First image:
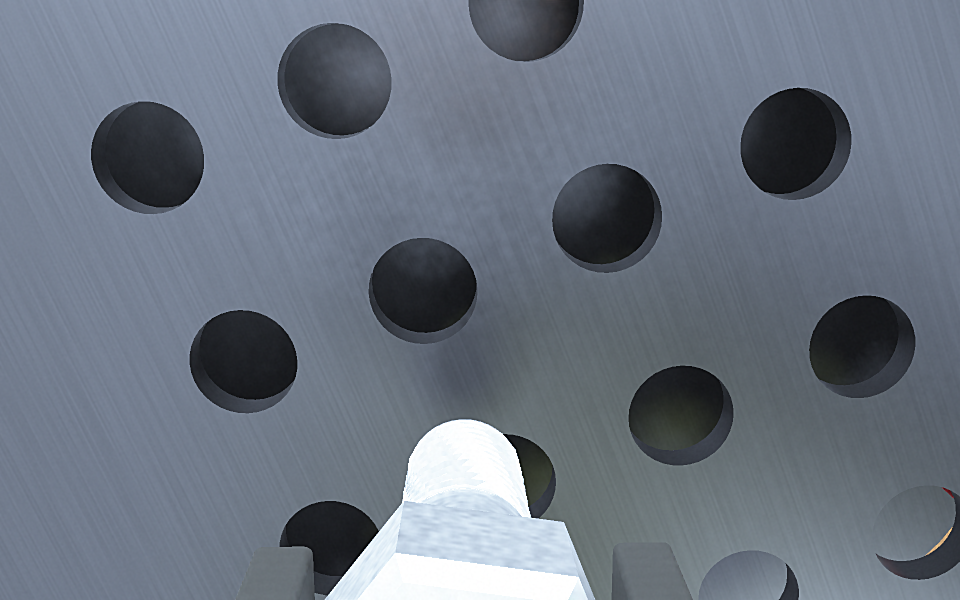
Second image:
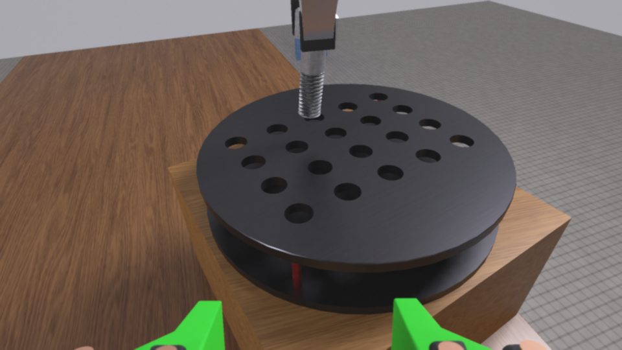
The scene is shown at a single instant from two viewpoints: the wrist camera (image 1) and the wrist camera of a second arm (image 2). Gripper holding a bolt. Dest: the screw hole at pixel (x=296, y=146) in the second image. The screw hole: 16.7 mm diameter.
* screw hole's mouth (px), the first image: (504, 483)
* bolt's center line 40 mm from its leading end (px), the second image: (313, 56)
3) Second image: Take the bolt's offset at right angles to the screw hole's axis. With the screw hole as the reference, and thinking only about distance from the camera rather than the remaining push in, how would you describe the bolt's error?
Further from the camera than the target
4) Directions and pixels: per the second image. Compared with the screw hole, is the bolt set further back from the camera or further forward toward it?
Further back
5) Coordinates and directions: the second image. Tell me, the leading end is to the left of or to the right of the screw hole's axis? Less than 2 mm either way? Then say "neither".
right
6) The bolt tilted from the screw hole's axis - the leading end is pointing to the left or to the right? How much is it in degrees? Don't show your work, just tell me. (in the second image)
left, 5.3 degrees
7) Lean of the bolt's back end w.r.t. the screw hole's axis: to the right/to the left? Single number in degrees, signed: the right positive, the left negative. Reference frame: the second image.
+5.3
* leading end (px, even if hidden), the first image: (464, 472)
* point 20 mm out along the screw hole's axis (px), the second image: (295, 121)
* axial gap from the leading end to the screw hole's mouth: 21.7 mm
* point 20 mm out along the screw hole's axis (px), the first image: (509, 538)
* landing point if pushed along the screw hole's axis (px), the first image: (463, 419)
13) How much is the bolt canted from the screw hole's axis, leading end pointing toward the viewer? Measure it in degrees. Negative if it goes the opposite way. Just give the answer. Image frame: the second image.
+1.0
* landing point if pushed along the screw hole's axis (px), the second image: (310, 140)
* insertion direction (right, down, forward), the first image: [-0.02, -0.23, 0.97]
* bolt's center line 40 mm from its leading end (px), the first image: (464, 588)
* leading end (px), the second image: (309, 113)
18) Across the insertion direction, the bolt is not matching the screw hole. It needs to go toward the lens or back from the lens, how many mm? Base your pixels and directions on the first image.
Back from the lens, 11.2 mm.
